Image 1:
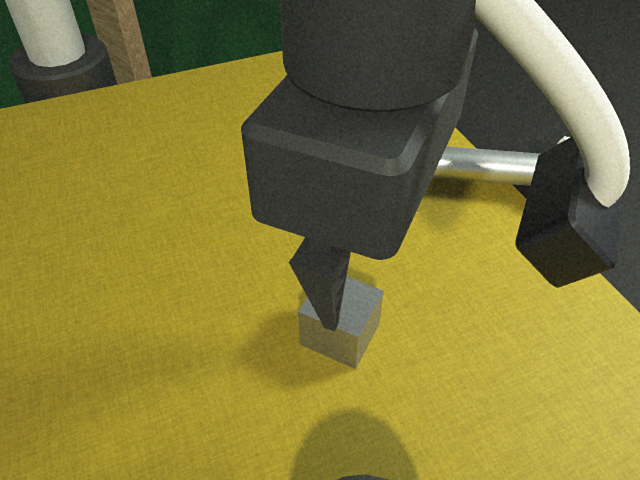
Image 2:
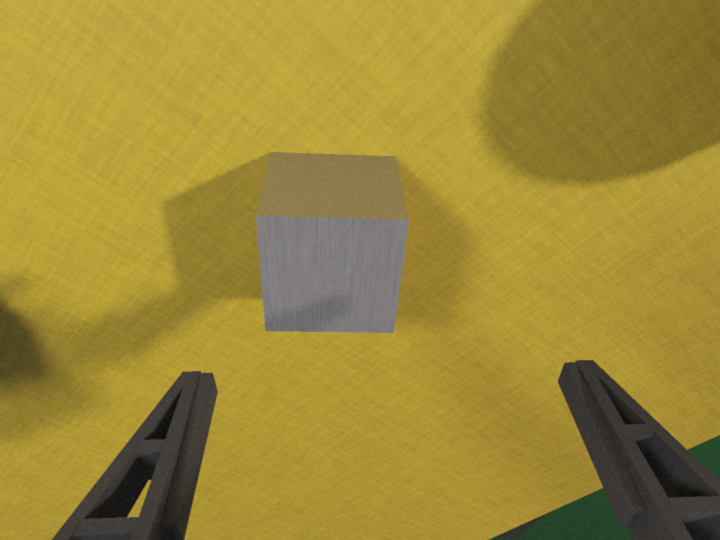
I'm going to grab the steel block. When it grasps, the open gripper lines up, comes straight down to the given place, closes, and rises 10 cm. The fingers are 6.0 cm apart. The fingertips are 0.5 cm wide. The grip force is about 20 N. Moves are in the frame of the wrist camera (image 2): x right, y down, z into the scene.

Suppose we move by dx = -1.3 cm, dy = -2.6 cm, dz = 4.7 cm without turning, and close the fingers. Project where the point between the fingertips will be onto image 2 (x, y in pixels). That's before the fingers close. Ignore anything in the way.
(332, 241)

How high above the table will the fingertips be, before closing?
2.1 cm

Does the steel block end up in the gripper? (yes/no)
yes
